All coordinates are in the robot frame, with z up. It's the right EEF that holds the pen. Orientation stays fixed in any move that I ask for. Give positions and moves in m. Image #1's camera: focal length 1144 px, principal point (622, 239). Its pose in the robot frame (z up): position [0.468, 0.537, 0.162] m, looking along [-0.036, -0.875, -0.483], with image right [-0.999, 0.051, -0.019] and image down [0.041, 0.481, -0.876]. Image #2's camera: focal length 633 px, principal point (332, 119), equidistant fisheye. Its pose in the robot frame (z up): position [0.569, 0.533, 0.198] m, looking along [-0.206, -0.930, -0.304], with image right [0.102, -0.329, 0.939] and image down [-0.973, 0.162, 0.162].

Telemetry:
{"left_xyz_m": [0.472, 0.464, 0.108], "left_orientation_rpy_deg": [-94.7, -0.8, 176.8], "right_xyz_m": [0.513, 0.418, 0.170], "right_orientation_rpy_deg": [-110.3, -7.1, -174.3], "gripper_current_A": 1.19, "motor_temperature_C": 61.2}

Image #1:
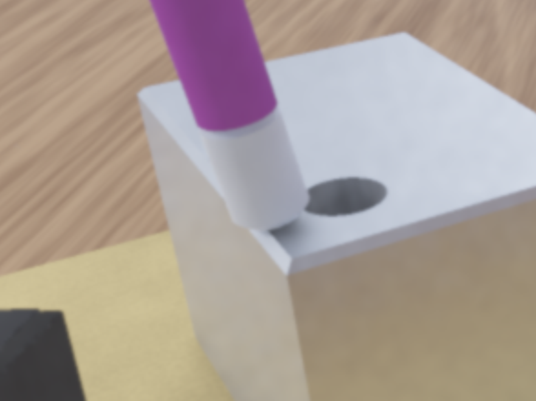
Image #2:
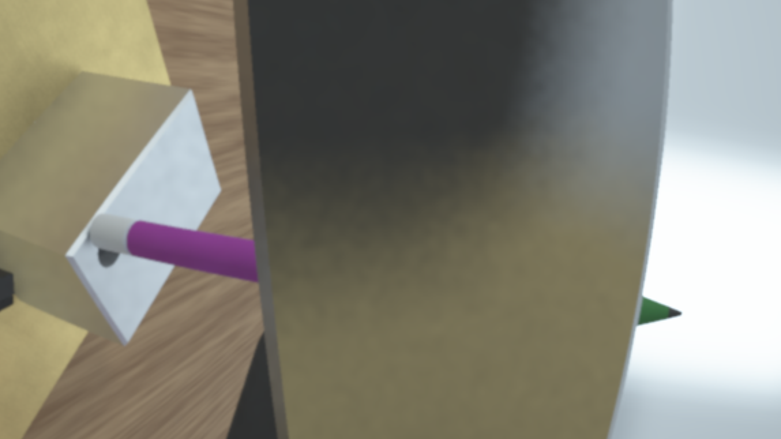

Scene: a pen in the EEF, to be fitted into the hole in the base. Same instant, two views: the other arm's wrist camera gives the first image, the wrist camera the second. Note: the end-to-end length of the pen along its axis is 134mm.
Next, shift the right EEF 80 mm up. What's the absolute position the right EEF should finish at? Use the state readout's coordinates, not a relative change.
[0.513, 0.418, 0.250]
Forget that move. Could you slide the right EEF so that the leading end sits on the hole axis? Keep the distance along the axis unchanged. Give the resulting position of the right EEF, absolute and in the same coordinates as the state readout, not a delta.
[0.506, 0.413, 0.170]
